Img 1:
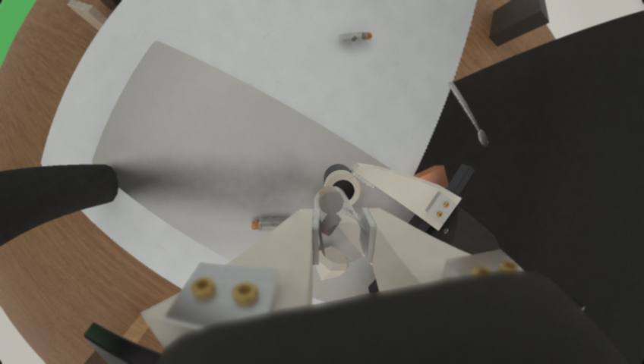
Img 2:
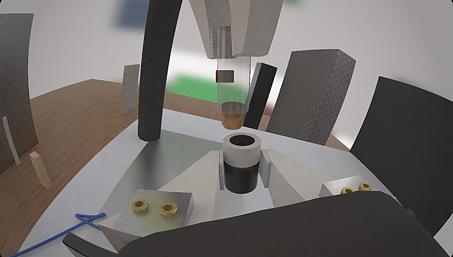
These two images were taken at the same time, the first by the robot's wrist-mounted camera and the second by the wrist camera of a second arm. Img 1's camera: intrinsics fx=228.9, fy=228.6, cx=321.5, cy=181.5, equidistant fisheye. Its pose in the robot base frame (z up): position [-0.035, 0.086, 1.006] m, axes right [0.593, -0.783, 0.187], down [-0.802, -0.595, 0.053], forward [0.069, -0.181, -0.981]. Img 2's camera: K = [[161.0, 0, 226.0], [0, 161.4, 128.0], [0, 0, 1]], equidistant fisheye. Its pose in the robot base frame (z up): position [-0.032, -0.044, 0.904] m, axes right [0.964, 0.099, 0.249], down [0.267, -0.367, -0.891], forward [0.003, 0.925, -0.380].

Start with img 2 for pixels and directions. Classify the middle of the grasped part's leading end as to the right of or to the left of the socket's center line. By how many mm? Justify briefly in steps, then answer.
Tip at (232, 126), socket at (242, 140)
Gap along the axis ≈ 6.2 mm
Pushed straight in, it lands at (232, 135)
Its miss has a component of 9.7 px to the left
Scale that way ≈ 1.59 px/mm
Offset = 9.7 / 1.59 = 6.1 mm
Final answer: left, 6.1 mm
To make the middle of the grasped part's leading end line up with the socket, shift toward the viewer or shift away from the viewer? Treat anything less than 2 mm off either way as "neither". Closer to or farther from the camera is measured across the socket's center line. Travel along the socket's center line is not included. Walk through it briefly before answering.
Img 2: tip at (232, 126), socket at (242, 140)
Img 1: tip at (328, 195), socket at (342, 191)
Let g be the gap along the axis, d the offset away from img 2's camera, and s the offset to the right in img 2
s ≈ -6.1 mm
In img 2 it looks 8.7 mm out along the axis: 0.9 g + 0.43 d + 0.01 s = 8.7
In img 1 it looks -0.5 mm out along the axis: 0.32 g - 0.78 d - 0.53 s = -0.5
Solving: g = 6.2 mm, d = 7.3 mm
Final answer: toward
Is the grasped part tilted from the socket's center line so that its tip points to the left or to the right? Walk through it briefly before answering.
Tip at (232, 126)
30 mm back along its center line: (233, 78)
If it were straight, that would be at (231, 78)
The difference has a component of 1.9 px to the right
At about 1.72 px/mm, that's 1.9 / 1.72 = 1.1 mm
Its tail end leans asin(1.1 / 30) = 2° that way, so its tip points to the left
Final answer: left
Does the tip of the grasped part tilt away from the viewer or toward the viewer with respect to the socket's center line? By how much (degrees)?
away, 3°
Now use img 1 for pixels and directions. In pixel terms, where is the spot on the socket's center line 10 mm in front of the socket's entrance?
(344, 196)
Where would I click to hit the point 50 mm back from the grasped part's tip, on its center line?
(341, 233)
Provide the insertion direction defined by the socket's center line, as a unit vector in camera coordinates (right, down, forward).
[-0.02, -0.27, 0.96]
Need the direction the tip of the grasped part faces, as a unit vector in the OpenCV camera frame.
[-0.08, -0.27, 0.96]
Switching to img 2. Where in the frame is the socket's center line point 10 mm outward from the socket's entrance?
(242, 124)
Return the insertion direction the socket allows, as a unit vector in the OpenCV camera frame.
[0.02, 0.93, 0.37]
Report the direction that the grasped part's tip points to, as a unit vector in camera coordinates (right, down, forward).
[-0.01, 0.91, 0.41]
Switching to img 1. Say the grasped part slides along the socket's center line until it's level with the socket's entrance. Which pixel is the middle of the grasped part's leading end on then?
(328, 192)
